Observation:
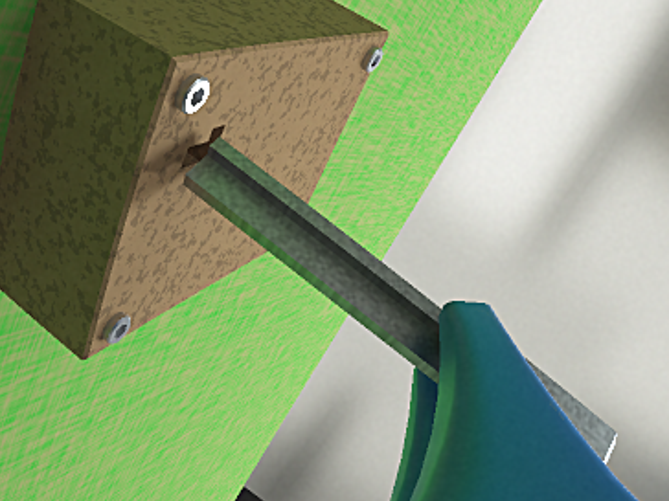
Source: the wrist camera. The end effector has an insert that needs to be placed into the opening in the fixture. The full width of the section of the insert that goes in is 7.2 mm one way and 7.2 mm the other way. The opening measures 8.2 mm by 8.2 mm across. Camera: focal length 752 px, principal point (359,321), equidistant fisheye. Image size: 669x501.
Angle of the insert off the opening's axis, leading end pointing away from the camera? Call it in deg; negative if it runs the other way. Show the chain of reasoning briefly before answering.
If it were straight, the insert would be seen about 64° from end-on
It's seen about 74° from end-on
Its rear end leans 74 - 64 = 10° away from the camera, so its leading end points towards the camera
So: -10

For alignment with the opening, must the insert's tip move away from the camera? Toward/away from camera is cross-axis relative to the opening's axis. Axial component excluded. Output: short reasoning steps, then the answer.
Leading end at (199,165), opening at (201,152)
Gap along the axis ≈ 2.3 mm
Pushed straight in, it lands at (188,157)
Its miss has a component of 8.0 px towards the camera
Scale that way ≈ 2.96 px/mm
Offset = 8.0 / 2.96 = 2.7 mm
So: Yes

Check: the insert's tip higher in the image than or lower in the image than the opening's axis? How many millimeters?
Lower, 1.6 mm

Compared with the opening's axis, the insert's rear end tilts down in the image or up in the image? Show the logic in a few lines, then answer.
Leading end at (199,165)
30 mm back along its center line: (361,290)
If it were straight, that would be at (366,278)
The difference has a component of 13.9 px down in the image
At about 7.19 px/mm, that's 13.9 / 7.19 = 1.9 mm
Its rear end leans asin(1.9 / 30) = 4° that way, so its leading end points up in the image
So: Down

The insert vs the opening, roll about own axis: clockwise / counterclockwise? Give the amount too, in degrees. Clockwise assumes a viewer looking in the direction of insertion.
Counterclockwise, 26°

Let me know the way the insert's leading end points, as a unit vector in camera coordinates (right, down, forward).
[-0.79, -0.62, -0.02]

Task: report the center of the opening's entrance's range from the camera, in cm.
11.5 cm

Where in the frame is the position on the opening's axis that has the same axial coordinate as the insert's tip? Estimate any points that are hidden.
(212,160)
